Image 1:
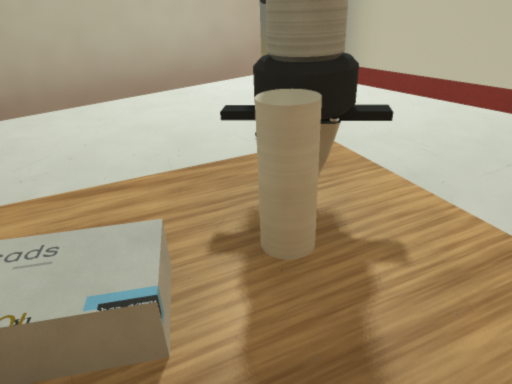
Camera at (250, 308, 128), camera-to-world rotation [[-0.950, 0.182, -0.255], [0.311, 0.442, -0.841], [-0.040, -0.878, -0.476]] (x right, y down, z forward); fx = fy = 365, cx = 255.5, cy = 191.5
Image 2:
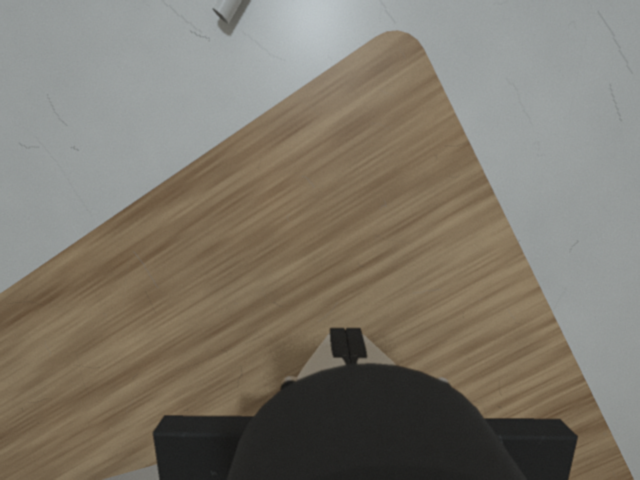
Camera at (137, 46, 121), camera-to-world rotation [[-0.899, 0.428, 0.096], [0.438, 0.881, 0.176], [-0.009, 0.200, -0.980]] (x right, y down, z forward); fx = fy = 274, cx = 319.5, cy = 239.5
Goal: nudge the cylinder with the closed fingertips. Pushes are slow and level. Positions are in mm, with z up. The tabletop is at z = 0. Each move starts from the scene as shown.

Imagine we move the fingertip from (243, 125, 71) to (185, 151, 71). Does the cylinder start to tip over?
Yes.

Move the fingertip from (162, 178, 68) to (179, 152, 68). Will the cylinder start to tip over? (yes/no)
yes
